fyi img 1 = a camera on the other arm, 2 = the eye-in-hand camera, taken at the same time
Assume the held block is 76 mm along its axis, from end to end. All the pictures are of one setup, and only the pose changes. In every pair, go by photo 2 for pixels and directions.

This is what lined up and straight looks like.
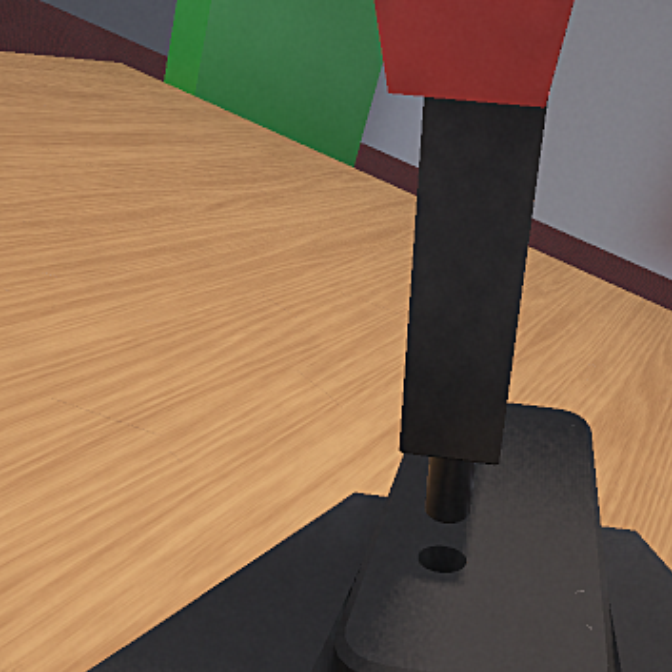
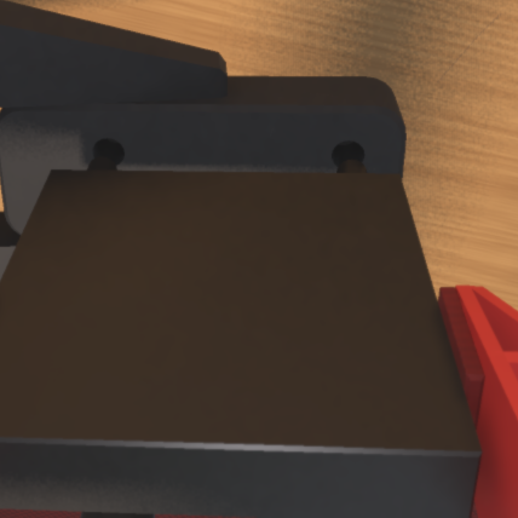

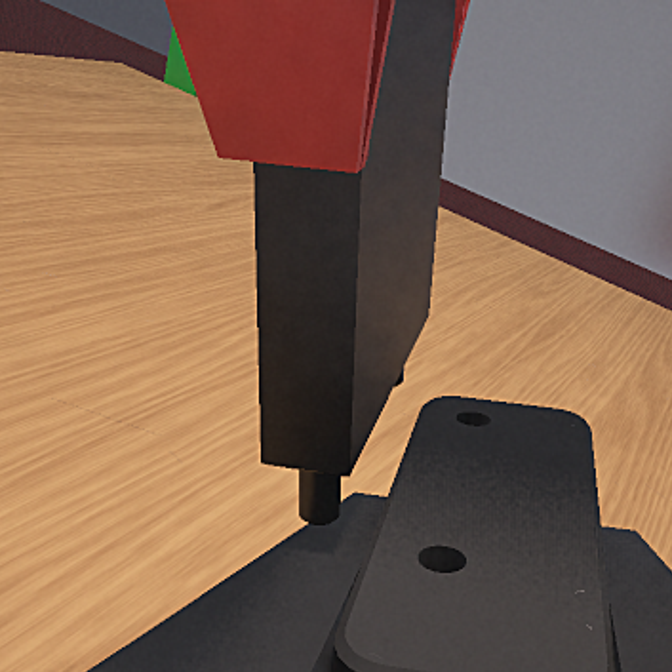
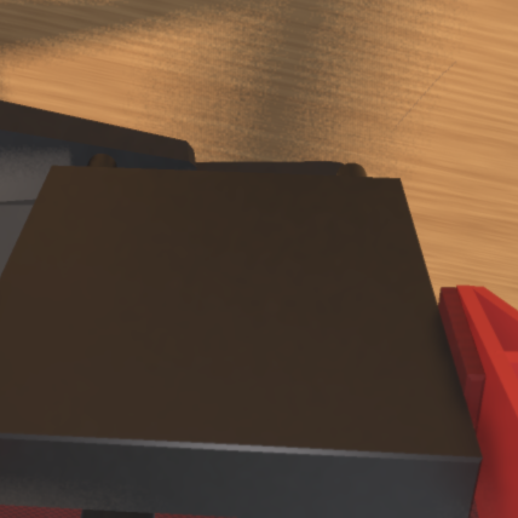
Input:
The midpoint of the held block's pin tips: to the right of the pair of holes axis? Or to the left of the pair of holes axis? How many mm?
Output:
5.5 mm right
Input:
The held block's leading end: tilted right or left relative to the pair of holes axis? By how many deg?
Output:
3 degrees right
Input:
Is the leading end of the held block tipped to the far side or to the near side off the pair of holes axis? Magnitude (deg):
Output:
1 degree to the near side
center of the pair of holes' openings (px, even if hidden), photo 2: x=197, y=243
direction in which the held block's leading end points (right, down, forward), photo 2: [0.06, -0.45, 0.89]
